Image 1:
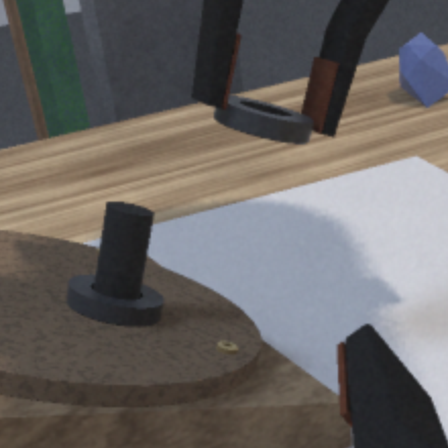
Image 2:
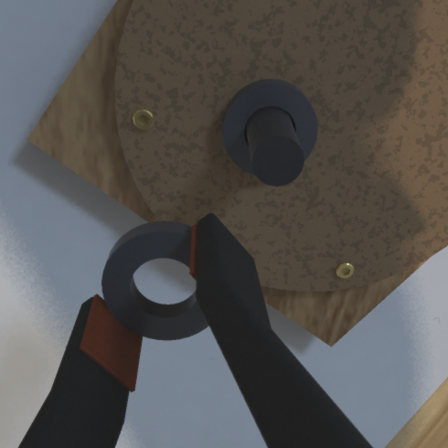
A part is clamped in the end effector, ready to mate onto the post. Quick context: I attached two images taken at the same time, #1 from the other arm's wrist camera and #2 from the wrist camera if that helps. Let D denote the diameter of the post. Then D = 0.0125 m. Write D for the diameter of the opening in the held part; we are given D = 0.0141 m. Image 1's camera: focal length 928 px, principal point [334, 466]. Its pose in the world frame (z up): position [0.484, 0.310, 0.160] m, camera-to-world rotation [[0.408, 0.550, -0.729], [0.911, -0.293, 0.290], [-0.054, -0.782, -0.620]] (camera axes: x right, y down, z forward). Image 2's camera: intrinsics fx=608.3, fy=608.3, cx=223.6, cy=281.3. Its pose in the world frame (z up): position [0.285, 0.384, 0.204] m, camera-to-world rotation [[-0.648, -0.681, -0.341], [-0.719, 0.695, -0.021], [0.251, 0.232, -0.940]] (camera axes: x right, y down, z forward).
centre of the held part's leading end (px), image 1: [261, 130]
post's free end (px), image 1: [130, 208]
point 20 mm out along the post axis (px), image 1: [143, 130]
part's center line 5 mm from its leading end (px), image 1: [265, 110]
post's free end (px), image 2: [278, 161]
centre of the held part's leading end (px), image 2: [166, 276]
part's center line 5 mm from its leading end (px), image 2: [164, 287]
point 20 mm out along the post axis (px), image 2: [287, 195]
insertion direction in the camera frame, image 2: [-0.02, -0.52, 0.85]
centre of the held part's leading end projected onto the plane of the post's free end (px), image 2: [173, 221]
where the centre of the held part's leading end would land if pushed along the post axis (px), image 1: [240, 229]
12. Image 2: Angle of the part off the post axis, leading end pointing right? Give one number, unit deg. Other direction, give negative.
0.0
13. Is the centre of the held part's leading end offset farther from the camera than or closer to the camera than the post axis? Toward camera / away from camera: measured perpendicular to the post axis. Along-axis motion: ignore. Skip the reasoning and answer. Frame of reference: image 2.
farther
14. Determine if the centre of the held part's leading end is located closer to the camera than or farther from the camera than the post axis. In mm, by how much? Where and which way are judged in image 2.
farther, 14.3 mm
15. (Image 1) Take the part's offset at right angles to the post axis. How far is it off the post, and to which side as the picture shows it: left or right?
29.4 mm to the right
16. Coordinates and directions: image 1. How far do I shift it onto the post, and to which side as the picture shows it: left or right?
29.4 mm to the left
